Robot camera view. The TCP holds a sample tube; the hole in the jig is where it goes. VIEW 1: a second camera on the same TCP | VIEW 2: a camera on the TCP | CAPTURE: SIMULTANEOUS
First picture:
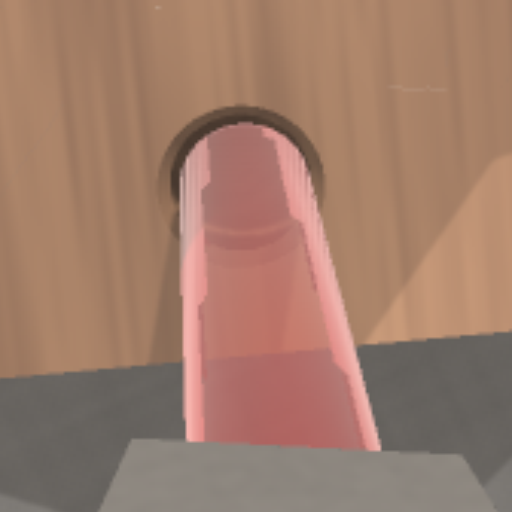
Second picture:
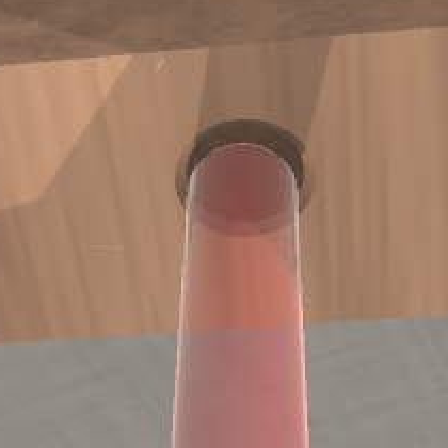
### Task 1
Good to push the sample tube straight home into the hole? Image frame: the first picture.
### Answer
Yes. It's lined up and straight, so slide it straight in.
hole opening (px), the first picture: [241, 187]
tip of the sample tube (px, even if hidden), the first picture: [244, 182]
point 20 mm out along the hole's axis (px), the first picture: [254, 292]
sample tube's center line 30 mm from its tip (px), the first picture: [268, 353]
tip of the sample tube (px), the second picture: [242, 185]
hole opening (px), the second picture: [245, 180]
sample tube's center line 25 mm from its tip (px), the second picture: [240, 385]
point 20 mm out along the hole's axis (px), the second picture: [244, 333]
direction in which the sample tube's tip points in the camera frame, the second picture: [0.04, -0.70, 0.71]
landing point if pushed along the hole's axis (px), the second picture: [242, 184]
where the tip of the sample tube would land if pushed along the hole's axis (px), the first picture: [244, 182]
